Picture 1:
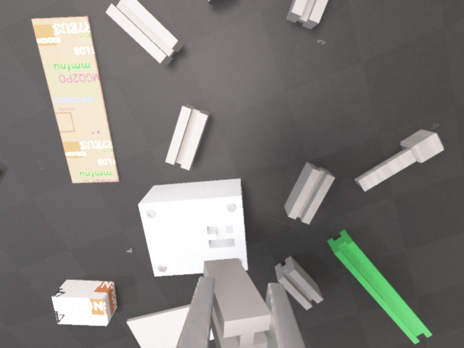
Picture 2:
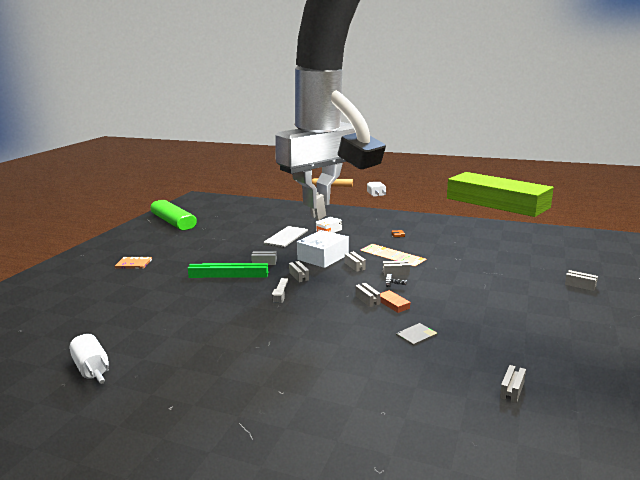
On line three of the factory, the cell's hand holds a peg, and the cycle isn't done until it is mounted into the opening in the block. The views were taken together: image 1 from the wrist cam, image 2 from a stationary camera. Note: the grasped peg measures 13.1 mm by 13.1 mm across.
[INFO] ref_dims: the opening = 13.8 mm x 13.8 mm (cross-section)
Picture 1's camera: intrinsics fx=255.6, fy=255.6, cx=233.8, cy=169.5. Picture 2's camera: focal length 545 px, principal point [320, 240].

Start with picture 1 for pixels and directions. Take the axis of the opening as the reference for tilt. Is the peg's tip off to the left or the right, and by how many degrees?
The left, 16.2°
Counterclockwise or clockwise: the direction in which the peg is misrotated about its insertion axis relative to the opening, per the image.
clockwise
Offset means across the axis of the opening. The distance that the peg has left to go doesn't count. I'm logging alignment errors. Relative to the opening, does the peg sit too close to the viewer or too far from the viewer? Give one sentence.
It sits too close to the viewer.
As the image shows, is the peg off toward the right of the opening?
Yes
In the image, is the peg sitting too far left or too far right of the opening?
Right
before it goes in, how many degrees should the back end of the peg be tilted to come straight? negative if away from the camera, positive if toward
-9.8°
